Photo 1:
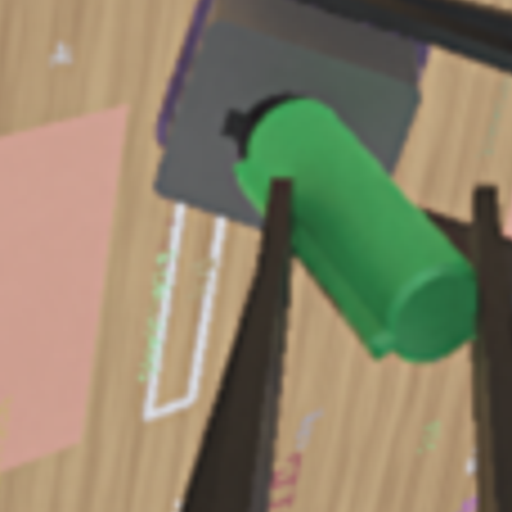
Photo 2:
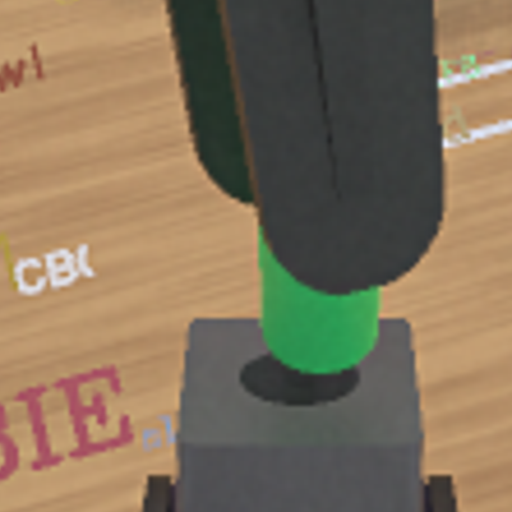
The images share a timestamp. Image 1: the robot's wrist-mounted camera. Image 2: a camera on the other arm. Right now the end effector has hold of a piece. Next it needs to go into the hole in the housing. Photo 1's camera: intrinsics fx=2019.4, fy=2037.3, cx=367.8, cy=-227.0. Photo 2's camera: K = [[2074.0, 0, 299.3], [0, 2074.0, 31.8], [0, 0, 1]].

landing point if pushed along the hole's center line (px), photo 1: x=293, y=127

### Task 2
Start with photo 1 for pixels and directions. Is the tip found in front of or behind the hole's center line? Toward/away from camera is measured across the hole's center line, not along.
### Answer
in front

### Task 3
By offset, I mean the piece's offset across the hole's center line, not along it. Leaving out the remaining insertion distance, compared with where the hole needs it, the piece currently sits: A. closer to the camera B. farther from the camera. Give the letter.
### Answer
A
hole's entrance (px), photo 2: x=299, y=376

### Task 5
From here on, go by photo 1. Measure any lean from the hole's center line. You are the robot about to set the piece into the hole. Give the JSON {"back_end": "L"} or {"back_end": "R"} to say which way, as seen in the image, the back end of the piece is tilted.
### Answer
{"back_end": "R"}

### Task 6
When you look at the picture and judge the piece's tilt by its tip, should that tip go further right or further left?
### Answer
The tip should go further right.

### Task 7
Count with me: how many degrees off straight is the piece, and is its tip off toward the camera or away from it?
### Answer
6.9 degrees, toward the camera.

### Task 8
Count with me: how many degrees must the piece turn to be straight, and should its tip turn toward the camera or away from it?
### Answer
6.9 degrees, away from the camera.
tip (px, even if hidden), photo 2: x=320, y=330
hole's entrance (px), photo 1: x=286, y=142
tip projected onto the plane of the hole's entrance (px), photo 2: x=319, y=377
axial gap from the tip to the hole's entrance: 4.6 mm
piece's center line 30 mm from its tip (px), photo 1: x=417, y=291

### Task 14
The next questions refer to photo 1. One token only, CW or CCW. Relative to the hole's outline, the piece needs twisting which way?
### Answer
CW

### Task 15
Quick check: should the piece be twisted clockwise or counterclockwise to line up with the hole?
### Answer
clockwise
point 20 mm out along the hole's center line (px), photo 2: x=299, y=169
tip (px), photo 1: x=291, y=142
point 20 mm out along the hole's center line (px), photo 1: x=280, y=214
